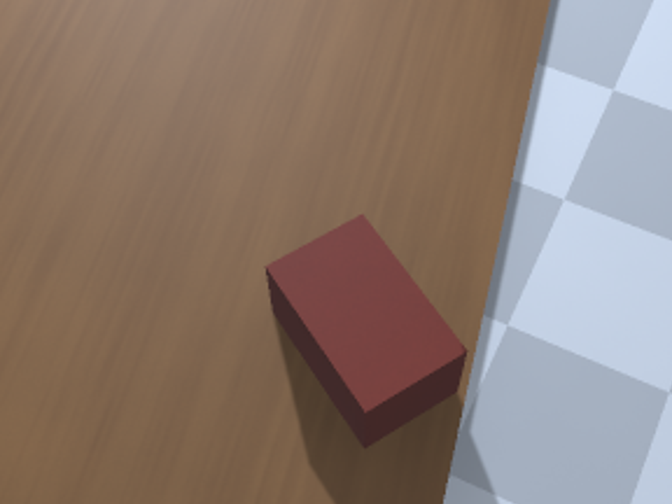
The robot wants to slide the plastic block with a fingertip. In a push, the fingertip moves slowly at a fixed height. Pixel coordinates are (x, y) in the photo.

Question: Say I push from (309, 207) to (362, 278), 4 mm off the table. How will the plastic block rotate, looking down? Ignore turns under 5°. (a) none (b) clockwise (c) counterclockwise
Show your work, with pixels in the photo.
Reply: In the photo, it goes mostly down.
The center of mass is at (363, 330). Projected to the push's height, it's at (363, 343).
The push's line passes right of the center of mass.
Pushing down, right of the center of mass, turns it clockwise.
Answer: b
